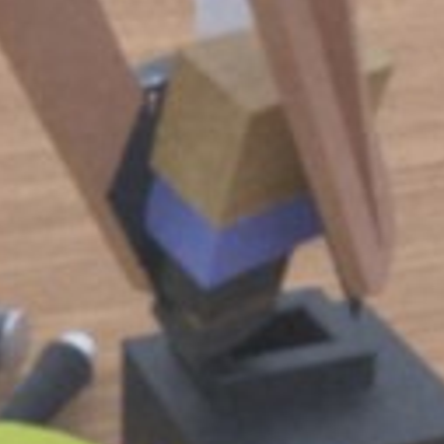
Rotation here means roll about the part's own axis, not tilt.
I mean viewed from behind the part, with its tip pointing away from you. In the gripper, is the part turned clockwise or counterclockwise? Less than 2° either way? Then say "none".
clockwise
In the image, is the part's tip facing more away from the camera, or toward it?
away
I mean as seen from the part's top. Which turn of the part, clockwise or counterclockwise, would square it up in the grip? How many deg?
counterclockwise, 32°
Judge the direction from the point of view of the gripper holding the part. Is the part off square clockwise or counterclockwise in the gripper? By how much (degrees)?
clockwise, 32°
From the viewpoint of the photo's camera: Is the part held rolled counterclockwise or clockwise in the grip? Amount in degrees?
clockwise, 32°
